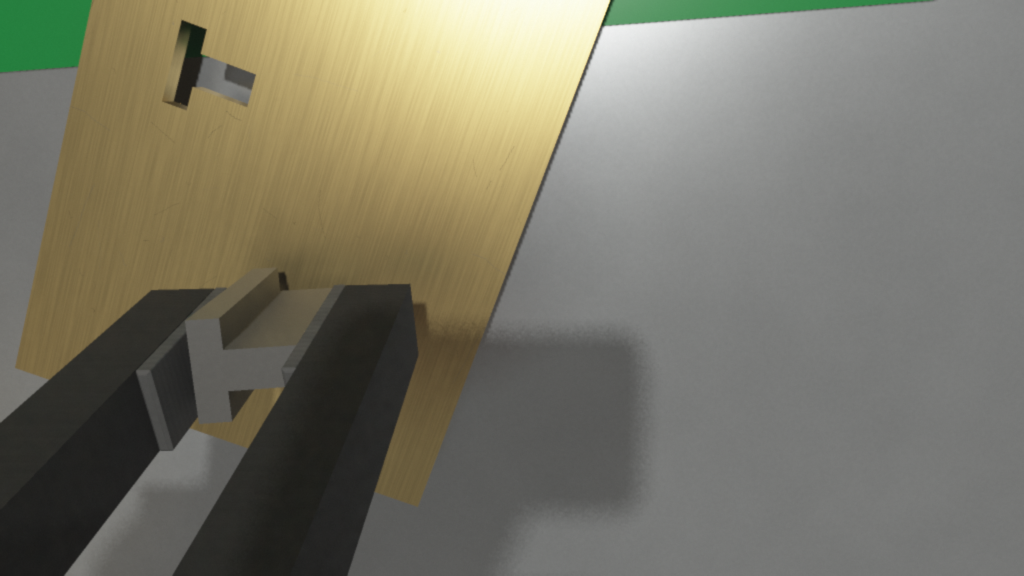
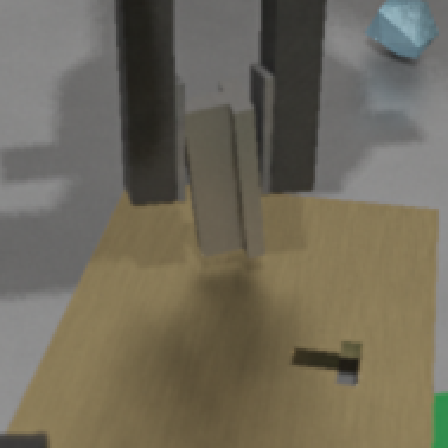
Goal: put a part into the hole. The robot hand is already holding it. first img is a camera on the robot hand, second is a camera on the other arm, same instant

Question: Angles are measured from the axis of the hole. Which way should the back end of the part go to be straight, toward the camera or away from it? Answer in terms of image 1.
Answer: Away from the camera, by 8°.
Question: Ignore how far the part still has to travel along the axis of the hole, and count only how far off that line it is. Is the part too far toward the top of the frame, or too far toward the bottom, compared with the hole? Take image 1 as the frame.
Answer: Too far toward the bottom
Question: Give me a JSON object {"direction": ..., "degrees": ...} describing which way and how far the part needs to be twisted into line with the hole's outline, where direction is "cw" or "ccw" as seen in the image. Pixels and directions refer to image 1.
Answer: {"direction": "cw", "degrees": 23}
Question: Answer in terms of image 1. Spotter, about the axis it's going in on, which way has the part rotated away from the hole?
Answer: Counterclockwise
